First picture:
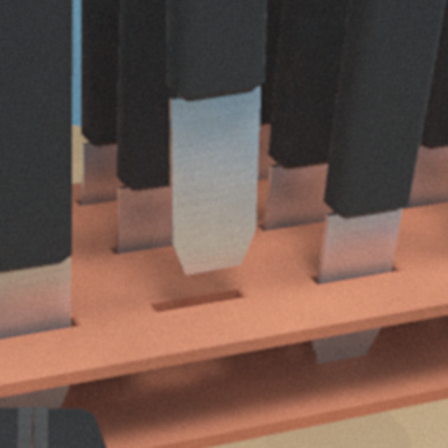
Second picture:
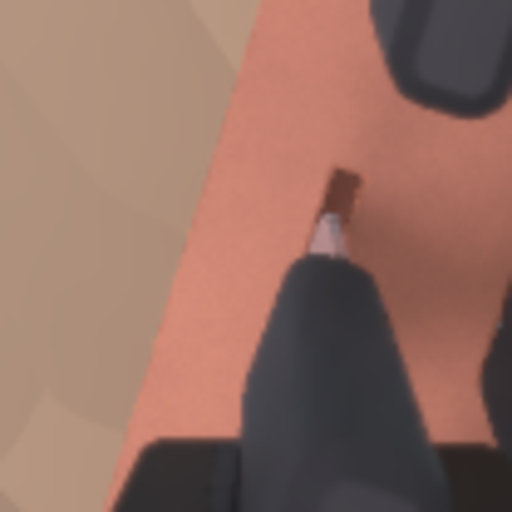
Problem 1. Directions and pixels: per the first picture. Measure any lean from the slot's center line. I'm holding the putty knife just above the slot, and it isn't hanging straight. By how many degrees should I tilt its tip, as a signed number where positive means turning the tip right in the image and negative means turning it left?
-3.2°
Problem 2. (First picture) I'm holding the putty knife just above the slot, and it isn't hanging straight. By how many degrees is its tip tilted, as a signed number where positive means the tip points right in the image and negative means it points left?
3.2°
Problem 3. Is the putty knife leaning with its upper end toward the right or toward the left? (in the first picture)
Its upper end is leaning toward the left.
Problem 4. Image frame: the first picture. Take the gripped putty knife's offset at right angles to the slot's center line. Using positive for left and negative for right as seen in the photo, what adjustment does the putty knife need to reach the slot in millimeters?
+2.7 mm
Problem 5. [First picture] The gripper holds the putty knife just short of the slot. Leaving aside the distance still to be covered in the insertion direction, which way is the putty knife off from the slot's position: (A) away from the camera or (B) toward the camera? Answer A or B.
B
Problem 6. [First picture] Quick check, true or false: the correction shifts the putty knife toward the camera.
False
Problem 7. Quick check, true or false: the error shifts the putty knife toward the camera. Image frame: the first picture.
True
